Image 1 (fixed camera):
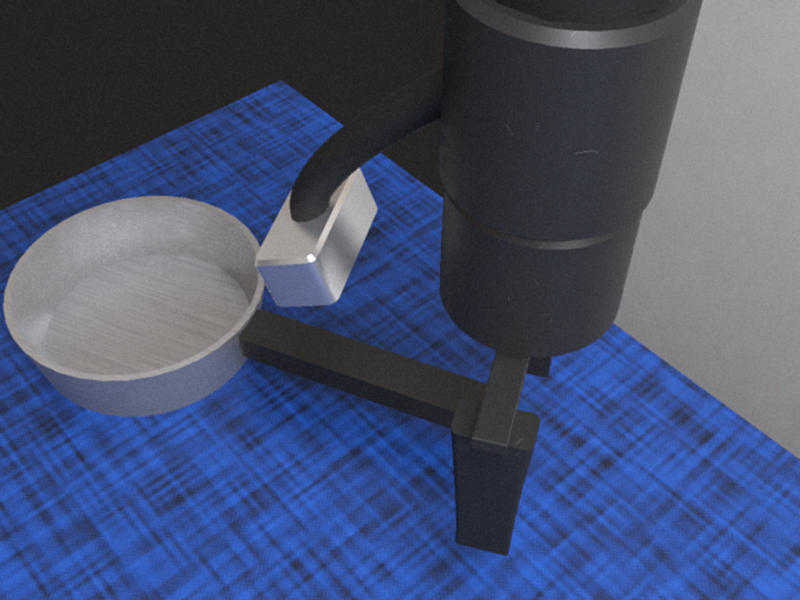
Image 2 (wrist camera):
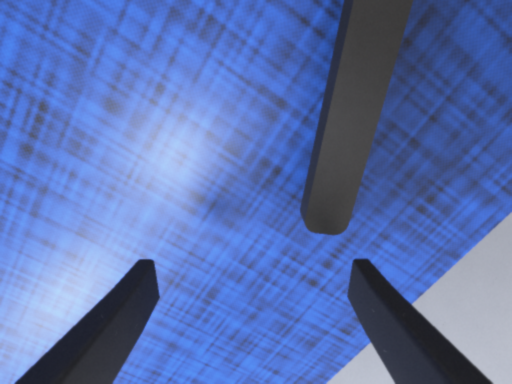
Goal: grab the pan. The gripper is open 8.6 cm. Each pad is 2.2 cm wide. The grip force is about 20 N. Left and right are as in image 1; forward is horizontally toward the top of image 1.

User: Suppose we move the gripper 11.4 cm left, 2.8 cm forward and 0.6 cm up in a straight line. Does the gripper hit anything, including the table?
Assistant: No
